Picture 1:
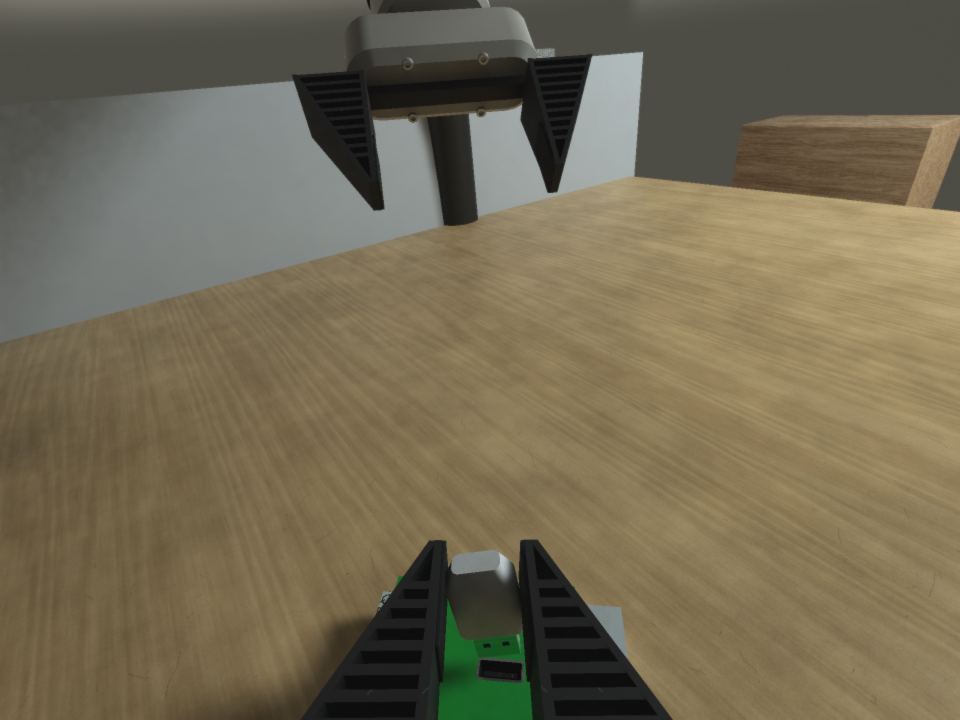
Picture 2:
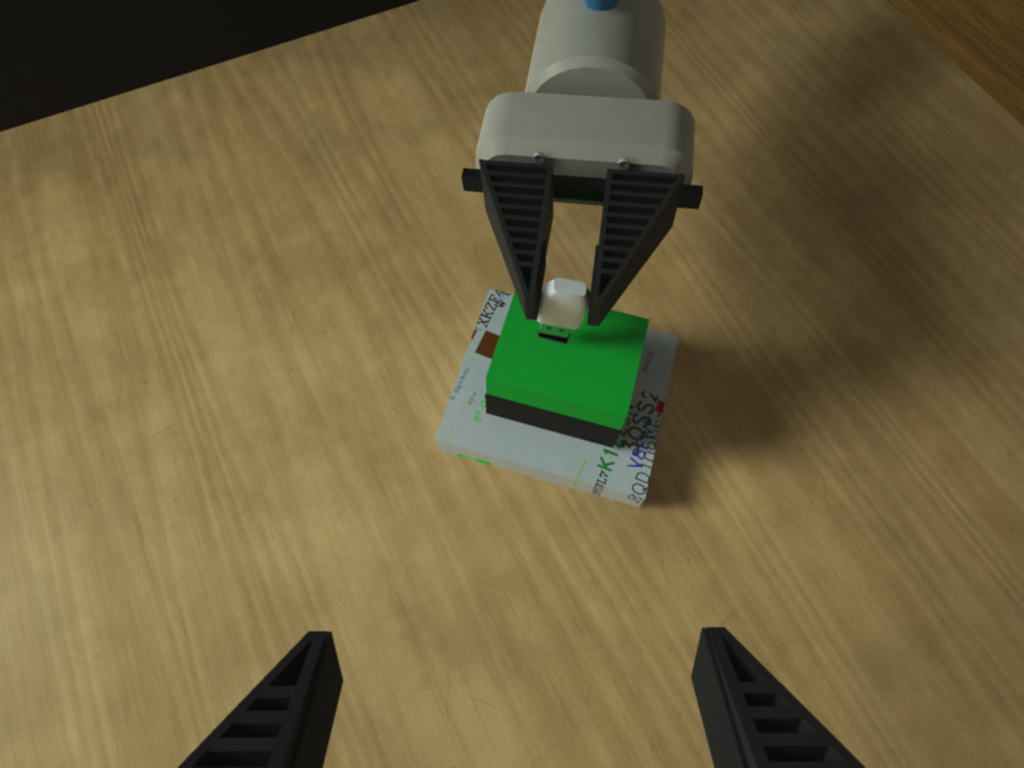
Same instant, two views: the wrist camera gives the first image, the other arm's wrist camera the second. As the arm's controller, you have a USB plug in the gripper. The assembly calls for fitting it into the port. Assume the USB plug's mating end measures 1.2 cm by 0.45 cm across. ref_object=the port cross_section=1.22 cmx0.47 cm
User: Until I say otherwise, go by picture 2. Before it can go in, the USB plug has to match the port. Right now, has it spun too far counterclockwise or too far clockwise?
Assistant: counterclockwise

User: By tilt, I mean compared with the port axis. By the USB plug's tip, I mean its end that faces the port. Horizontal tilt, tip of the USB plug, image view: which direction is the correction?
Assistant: Right

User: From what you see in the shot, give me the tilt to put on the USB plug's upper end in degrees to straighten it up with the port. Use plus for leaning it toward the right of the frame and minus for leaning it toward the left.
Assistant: -6°

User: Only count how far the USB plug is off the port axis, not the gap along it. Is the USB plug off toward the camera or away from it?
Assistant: toward

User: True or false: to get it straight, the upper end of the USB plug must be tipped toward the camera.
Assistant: False

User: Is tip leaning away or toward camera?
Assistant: away
